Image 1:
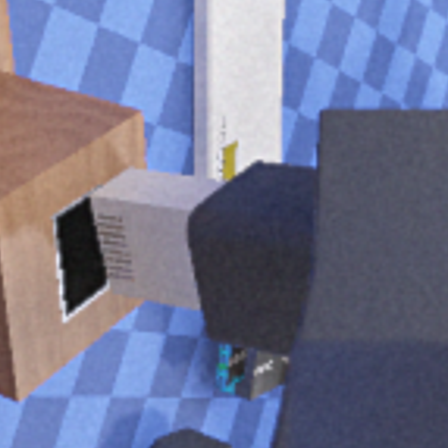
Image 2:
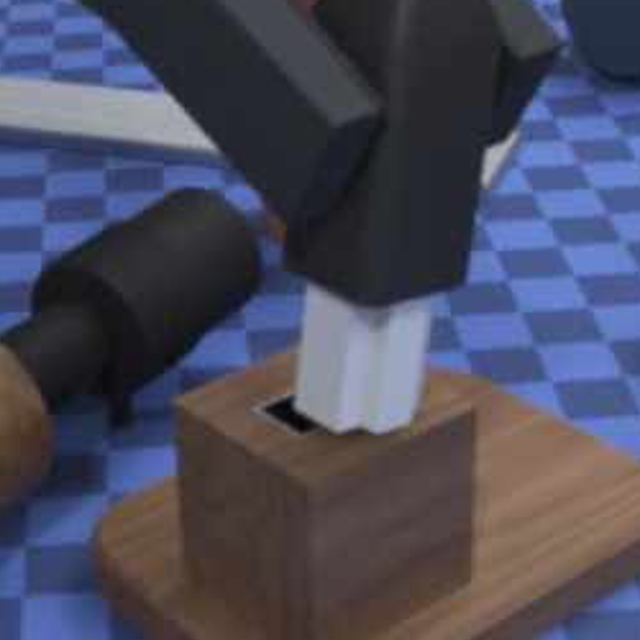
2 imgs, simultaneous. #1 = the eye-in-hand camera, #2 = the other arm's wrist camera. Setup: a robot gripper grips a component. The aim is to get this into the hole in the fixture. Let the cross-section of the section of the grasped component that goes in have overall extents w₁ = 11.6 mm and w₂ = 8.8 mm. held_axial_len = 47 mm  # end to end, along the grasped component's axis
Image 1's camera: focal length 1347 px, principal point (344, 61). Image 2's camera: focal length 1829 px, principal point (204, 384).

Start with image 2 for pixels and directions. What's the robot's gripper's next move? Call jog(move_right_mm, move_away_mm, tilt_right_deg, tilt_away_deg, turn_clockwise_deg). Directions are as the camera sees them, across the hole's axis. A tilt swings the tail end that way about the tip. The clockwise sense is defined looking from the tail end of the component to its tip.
jog(-3.5, 3.3, -7, -6, 0)
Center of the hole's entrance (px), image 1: (82, 252)
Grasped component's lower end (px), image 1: (119, 230)
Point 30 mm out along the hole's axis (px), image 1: (331, 339)
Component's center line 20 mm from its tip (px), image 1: (275, 255)
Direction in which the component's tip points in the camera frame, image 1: [-0.85, -0.06, 0.52]
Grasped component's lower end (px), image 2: (356, 409)
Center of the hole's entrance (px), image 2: (323, 402)
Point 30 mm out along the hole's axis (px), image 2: (319, 139)
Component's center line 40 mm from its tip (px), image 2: (403, 31)
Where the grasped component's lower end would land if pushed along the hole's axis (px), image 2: (356, 418)
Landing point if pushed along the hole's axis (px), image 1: (111, 227)
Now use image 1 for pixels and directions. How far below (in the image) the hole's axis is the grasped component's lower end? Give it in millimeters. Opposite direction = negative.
-3
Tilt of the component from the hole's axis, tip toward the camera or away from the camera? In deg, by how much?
Away, 5.8°
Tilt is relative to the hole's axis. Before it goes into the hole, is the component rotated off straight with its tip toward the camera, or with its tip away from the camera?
It's rotated with its tip away from the camera.
